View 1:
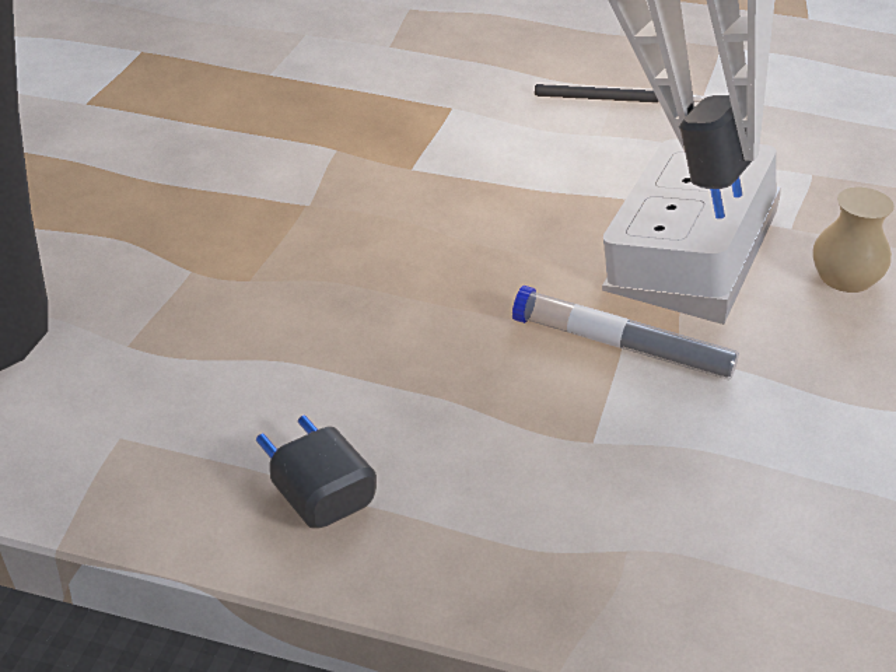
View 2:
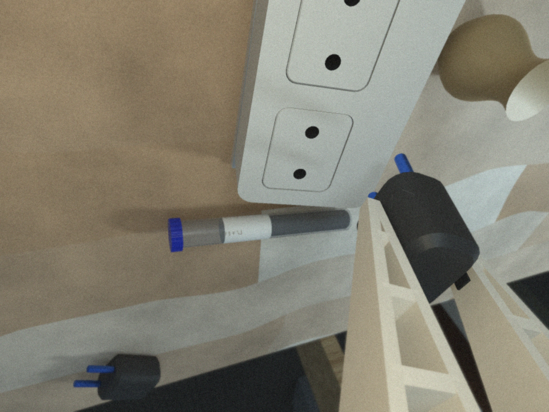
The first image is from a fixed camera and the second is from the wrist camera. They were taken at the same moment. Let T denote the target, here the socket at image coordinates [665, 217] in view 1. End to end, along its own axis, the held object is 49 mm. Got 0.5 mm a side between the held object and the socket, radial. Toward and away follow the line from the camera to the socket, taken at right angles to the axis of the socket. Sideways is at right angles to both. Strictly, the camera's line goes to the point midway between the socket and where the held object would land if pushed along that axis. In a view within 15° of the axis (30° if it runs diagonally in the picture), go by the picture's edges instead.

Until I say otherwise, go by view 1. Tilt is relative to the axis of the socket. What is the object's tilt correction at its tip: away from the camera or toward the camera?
The tip needs 2° away from the camera.
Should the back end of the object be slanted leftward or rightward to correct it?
It should be slanted rightward.
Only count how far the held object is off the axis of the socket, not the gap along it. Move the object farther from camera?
Yes
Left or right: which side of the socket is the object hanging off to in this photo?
right
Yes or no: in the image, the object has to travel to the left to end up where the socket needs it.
Yes
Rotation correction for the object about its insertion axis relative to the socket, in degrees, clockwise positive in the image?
-10
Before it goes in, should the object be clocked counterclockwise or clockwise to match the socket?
counterclockwise
